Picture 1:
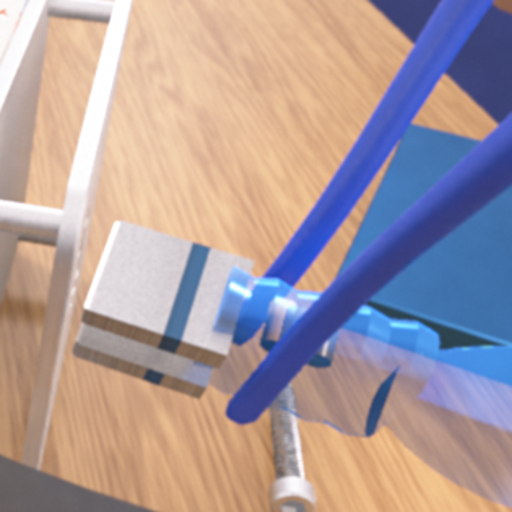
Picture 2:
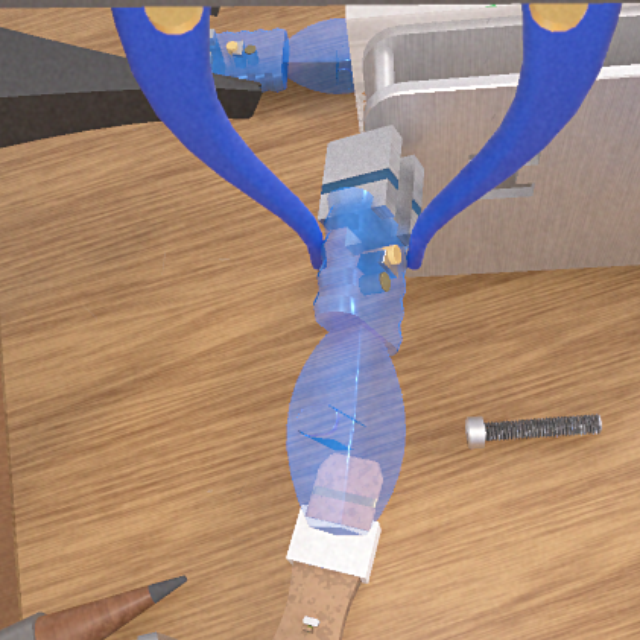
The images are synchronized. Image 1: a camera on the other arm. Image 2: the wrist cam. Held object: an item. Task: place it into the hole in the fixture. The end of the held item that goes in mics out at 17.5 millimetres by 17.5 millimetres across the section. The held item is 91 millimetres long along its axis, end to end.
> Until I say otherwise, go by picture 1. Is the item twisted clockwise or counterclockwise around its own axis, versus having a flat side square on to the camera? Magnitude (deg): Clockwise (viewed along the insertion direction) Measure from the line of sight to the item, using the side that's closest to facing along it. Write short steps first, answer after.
Across its tip, its midline runs from (78, 330) to (108, 249)
Square to the camera, that would run from (77, 336) to (109, 241)
So it's rolled about 30° clockwise
Final answer: 30° clockwise
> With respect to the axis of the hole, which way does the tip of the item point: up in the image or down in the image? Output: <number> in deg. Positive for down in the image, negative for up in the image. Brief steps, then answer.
Tip at (93, 289)
50 mm back along its center line: (409, 391)
If it were straight, that would be at (419, 347)
The difference has a component of 44.2 px down in the image
At about 6.47 px/mm, that's 44.2 / 6.47 = 6.8 mm
Its back end leans asin(6.8 / 50) = 8° that way, so its tip points up in the image
Final answer: -8
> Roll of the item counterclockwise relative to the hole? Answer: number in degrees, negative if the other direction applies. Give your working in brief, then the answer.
Across its tip, its midline runs from (78, 330) to (108, 249)
Matched to the hole, that would run from (82, 318) to (104, 262)
So it's rolled about 24° counterclockwise
Final answer: 24
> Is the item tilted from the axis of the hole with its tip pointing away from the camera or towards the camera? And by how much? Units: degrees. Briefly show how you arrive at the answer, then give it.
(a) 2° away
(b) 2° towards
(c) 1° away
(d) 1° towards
If it were straight, the item would be seen about 90° from end-on
It's seen about 88° from end-on
Its back end leans 90 - 88 = 2° towards the camera, so its tip points away from the camera
Final answer: a
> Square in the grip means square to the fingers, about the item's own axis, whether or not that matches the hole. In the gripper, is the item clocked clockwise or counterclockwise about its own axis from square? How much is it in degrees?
28° counterclockwise
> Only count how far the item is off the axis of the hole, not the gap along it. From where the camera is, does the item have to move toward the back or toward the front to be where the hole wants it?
back
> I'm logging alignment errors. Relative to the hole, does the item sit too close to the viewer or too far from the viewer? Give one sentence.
It sits too close to the viewer.
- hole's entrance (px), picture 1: (80, 254)
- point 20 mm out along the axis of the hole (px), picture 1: (181, 272)
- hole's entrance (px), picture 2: (502, 176)
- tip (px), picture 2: (377, 153)
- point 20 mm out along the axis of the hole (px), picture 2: (509, 238)
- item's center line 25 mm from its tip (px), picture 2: (367, 243)
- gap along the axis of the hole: 3.8 mm
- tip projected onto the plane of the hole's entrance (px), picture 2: (376, 142)
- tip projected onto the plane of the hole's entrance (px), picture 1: (70, 285)
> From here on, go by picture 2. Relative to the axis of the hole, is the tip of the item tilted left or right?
right
